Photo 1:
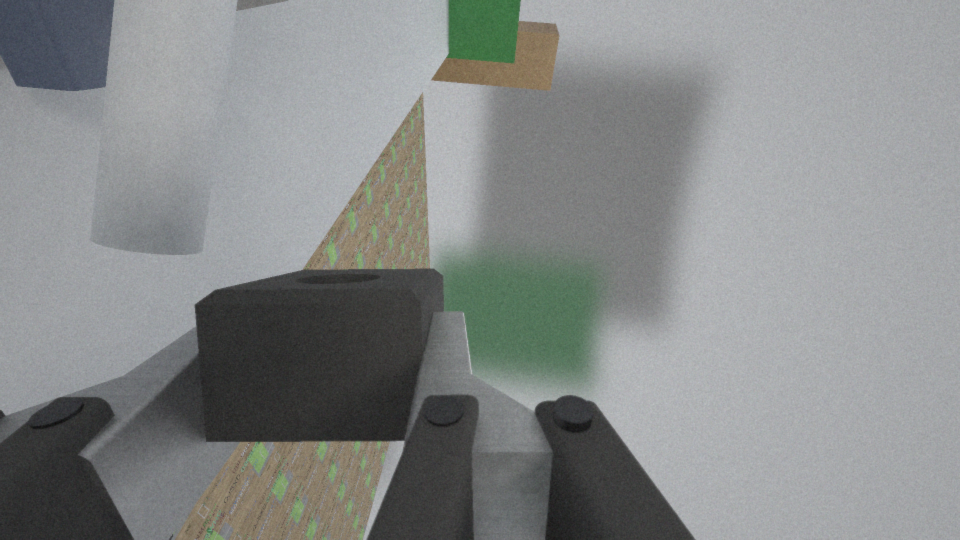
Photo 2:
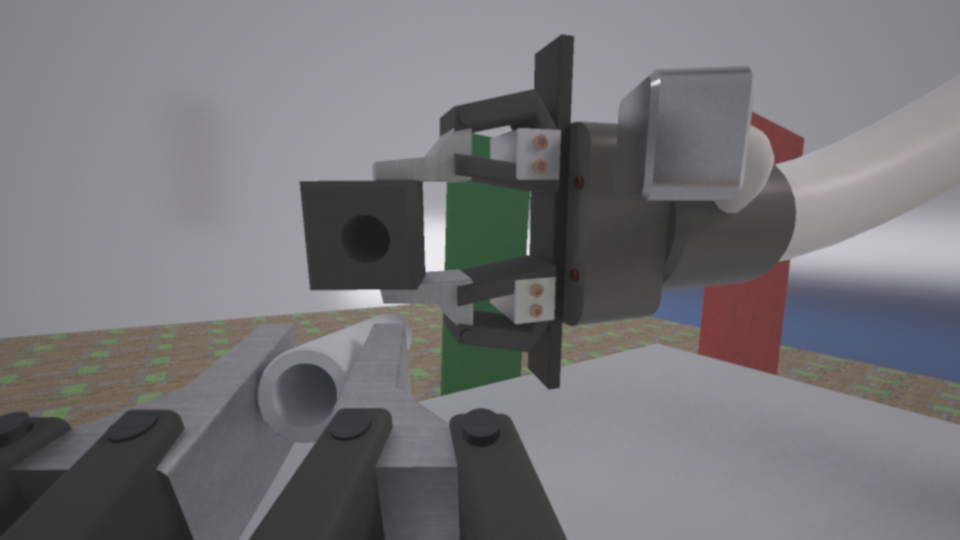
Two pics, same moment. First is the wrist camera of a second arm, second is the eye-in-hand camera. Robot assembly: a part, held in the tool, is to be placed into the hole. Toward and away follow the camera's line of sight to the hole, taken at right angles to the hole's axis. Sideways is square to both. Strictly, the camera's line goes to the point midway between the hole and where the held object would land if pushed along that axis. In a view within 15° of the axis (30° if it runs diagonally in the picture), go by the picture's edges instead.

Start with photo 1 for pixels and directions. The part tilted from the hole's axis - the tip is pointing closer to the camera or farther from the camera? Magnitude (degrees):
8 degrees farther
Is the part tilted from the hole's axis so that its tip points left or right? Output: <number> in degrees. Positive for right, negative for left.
-11
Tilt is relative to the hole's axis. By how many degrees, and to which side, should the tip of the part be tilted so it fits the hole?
11° to the right
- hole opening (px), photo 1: (339, 278)
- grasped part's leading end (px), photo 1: (150, 244)
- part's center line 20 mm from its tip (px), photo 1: (164, 129)
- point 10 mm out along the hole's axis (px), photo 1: (337, 226)
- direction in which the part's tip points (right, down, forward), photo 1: [-0.22, 0.97, 0.12]
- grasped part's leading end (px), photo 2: (388, 337)
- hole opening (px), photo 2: (365, 239)
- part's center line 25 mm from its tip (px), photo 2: (367, 351)
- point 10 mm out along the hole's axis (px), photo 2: (355, 243)
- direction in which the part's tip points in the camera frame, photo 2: [-0.03, 0.03, 1.00]
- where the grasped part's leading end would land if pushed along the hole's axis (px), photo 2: (392, 329)
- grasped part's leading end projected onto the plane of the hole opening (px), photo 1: (154, 284)
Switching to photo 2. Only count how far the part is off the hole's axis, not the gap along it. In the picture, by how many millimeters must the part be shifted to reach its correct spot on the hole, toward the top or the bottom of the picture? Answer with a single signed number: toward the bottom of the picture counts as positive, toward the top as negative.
-30.1 mm
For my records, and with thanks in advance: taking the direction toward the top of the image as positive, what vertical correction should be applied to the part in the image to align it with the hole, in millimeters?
+30.1 mm
